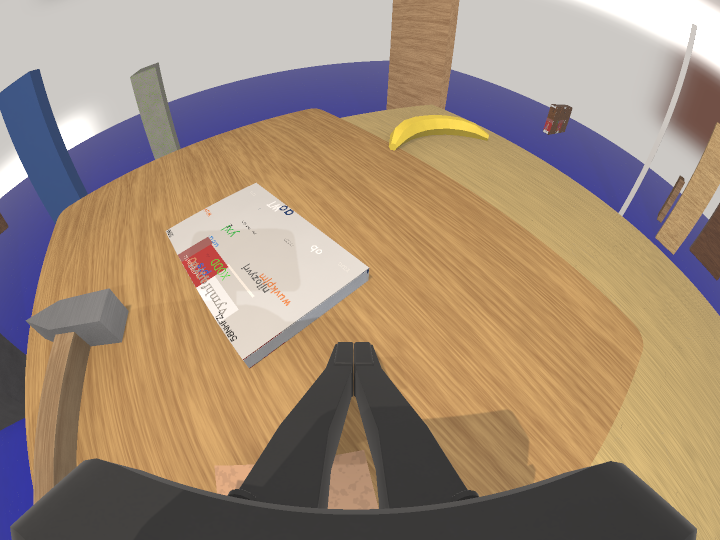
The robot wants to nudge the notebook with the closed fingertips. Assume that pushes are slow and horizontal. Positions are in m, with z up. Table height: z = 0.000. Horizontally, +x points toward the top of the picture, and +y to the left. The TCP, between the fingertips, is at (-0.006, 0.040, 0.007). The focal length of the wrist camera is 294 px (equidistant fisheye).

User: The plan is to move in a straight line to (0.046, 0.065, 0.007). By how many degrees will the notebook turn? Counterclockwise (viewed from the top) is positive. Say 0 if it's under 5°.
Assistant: 8

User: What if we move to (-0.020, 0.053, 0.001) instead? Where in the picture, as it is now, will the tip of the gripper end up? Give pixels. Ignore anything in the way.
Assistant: (327, 384)

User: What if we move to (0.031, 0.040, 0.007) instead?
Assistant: (354, 297)

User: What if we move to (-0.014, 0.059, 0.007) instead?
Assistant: (314, 370)

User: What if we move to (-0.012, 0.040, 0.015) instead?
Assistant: (353, 361)

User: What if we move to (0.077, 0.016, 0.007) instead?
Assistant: (389, 244)
